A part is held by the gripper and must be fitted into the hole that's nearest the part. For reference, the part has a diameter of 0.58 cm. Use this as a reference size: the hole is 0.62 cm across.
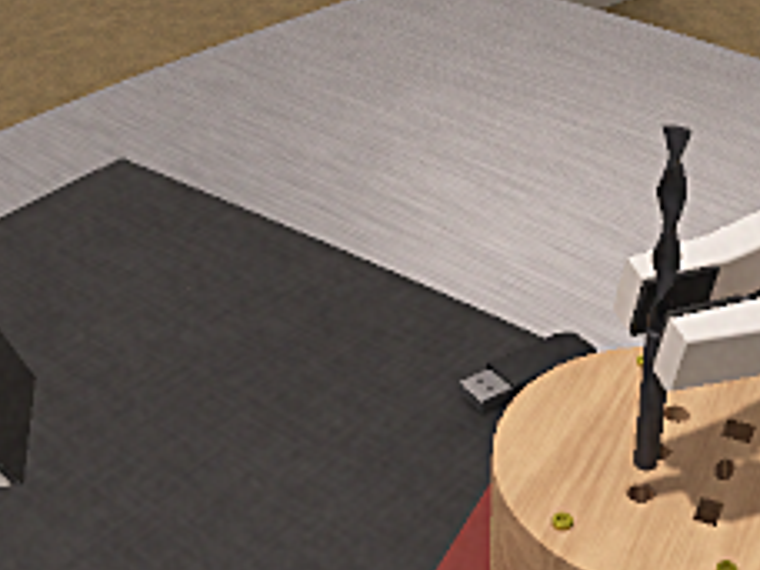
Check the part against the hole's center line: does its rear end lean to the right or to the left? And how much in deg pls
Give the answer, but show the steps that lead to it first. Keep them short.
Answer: Lower end at x=645, y=464
50 mm back along its center line: x=665, y=269
If it were straight, that would be at x=670, y=274
The difference has a component of 6.2 px to the left
At about 5.02 px/mm, that's 6.2 / 5.02 = 1.2 mm
Its rear end leans asin(1.2 / 50) = 1° that way, so its lower end points to the right
Answer: 1° left
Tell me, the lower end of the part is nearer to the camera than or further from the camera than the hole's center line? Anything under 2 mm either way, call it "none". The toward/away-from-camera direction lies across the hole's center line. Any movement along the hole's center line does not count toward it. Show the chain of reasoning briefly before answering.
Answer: Lower end at x=645, y=464, hole at x=640, y=492
Gap along the axis ≈ 7.7 mm
Pushed straight in, it lands at x=642, y=489
Its miss has a component of 2.5 px further from the camera
Scale that way ≈ 2.94 px/mm
Offset = 2.5 / 2.94 = 0.9 mm
Answer: none
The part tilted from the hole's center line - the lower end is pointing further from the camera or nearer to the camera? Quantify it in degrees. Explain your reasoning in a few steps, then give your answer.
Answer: Lower end at x=645, y=464
50 mm back along its center line: x=665, y=269
If it were straight, that would be at x=670, y=274
The difference has a component of 4.0 px further from the camera
At about 2.59 px/mm, that's 4.0 / 2.59 = 1.5 mm
Its rear end leans asin(1.5 / 50) = 2° that way, so its lower end points nearer to the camera
Answer: 2° nearer
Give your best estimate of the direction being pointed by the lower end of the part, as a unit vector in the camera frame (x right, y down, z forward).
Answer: [0.03, 0.78, 0.62]
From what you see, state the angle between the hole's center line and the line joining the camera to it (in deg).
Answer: 48
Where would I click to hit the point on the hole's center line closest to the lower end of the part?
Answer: x=644, y=466
